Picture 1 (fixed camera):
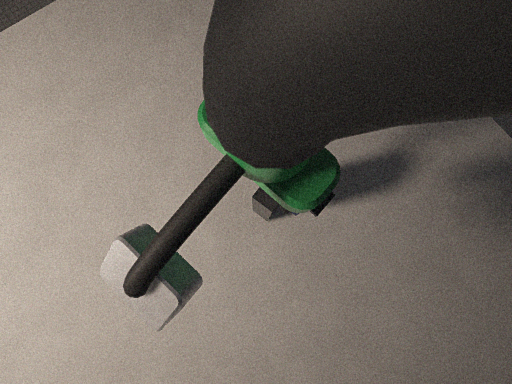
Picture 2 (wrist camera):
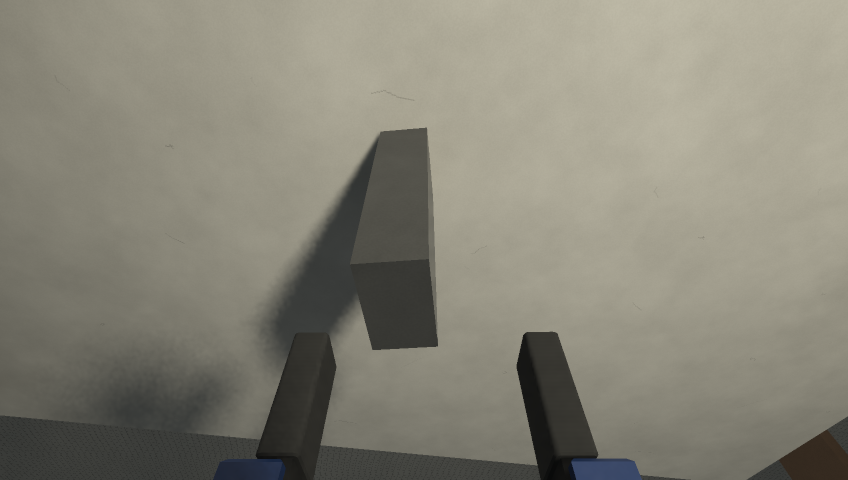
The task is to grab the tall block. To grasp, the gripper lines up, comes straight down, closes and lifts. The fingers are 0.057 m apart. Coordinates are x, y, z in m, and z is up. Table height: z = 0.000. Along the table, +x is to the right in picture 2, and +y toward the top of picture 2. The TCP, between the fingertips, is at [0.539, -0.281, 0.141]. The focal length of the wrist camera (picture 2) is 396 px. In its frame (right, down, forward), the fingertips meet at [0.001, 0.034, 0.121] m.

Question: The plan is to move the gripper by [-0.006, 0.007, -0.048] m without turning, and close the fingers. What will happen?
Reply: It's held firmly, and lifts cleanly.
